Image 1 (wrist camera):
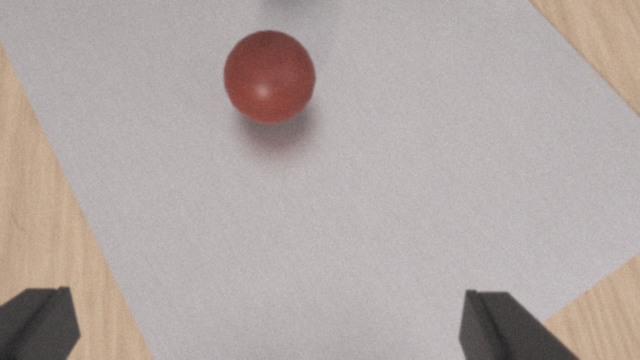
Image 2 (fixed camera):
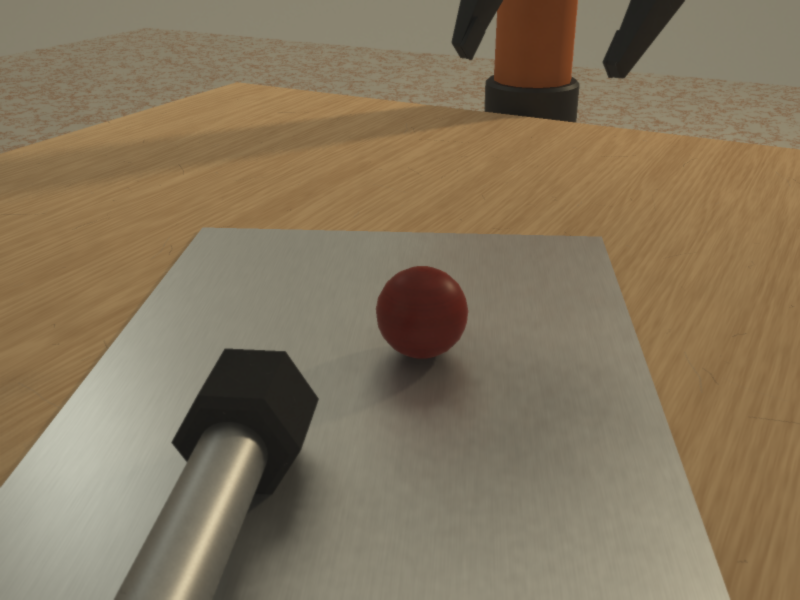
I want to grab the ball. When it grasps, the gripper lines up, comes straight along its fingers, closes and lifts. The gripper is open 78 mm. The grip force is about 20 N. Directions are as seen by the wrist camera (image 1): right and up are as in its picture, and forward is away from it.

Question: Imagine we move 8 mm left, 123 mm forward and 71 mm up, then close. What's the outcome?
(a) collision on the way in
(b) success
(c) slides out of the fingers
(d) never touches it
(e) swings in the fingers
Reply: b

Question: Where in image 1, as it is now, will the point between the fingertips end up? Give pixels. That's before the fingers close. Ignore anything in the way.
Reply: (278, 79)

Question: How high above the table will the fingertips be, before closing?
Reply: 22 mm
